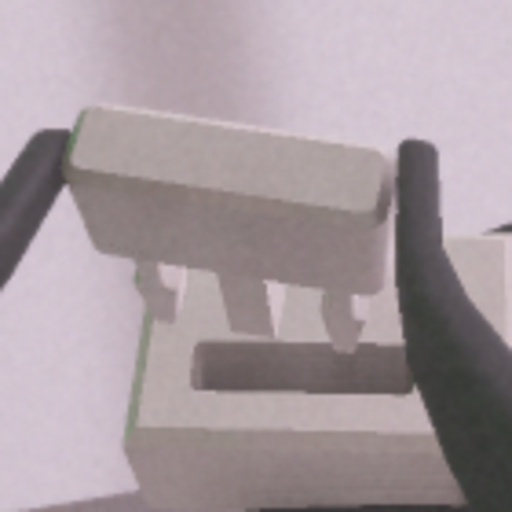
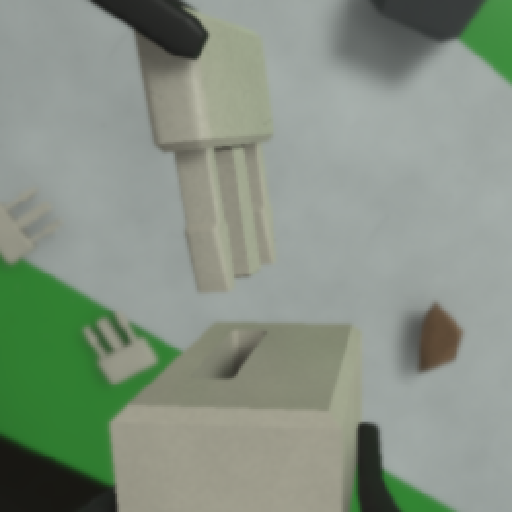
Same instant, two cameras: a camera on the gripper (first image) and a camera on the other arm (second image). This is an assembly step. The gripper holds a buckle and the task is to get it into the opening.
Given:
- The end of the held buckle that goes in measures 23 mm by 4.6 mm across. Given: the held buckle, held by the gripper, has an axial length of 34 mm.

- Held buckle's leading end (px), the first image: [258, 315]
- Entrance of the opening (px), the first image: [303, 367]
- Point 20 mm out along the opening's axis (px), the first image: [290, 274]
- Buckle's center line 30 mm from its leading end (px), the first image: [232, 179]
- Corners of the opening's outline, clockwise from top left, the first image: [194, 339], [416, 344], [415, 395], [187, 390]
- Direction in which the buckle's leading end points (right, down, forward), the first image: [-0.01, 0.57, 0.82]
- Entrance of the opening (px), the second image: [232, 351]
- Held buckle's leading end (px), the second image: [240, 275]
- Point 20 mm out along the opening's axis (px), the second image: [226, 209]
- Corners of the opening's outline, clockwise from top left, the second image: [232, 329], [268, 330], [232, 379], [187, 377]
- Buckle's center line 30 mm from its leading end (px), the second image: [207, 52]
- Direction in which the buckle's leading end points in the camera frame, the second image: [0.10, 0.95, 0.28]
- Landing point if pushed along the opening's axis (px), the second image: [243, 344]
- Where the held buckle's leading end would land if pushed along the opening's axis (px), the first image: [267, 360]

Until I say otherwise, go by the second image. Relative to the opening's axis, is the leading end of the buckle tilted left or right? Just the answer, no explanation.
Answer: Right

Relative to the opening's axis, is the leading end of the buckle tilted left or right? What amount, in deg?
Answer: Right, 6.0°

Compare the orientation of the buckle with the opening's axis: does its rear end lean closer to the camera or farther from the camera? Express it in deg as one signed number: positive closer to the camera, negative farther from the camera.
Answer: 0.0

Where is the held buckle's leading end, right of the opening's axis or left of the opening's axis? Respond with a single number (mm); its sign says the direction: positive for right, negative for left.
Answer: 1.6

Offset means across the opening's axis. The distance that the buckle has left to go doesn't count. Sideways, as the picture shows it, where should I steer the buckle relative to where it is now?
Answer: Further left

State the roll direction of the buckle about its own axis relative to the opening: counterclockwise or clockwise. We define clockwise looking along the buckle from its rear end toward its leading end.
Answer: Clockwise

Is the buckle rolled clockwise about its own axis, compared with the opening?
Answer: Yes

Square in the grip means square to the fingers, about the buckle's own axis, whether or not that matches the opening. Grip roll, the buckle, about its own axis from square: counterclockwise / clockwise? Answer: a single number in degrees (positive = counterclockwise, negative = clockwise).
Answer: -7.8

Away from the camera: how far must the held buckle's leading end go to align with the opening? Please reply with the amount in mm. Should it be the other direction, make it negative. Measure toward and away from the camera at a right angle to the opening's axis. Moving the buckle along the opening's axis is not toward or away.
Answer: -3.7

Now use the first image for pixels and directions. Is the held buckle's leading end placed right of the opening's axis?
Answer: No

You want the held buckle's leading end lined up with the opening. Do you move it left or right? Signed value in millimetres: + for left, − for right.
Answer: -3.7
